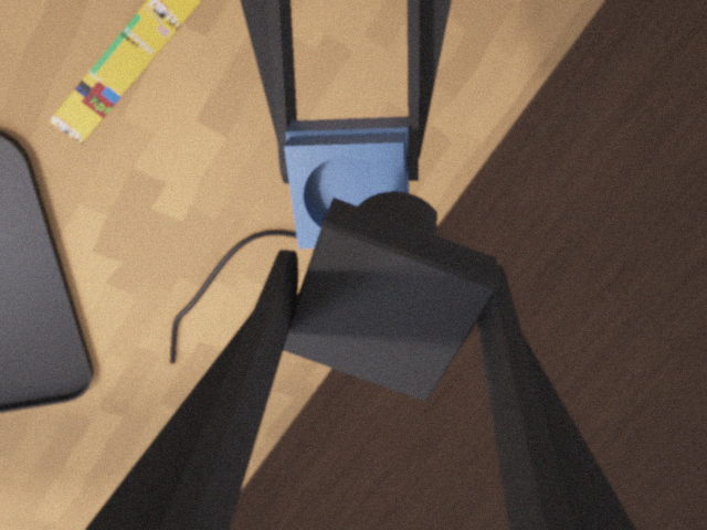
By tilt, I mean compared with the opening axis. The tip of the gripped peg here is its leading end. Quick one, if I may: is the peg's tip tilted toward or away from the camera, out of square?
Toward

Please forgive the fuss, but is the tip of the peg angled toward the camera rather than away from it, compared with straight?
Yes

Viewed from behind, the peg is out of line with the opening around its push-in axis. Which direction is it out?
Clockwise

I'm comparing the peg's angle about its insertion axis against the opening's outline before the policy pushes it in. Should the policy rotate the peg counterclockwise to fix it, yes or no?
Yes.

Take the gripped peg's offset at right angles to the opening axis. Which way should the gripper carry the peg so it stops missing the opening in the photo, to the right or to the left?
It should carry it to the left.

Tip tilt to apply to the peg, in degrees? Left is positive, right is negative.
+3°

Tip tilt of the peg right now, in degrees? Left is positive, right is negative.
-3°

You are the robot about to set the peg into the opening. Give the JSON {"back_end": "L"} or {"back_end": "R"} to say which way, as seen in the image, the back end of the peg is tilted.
{"back_end": "L"}
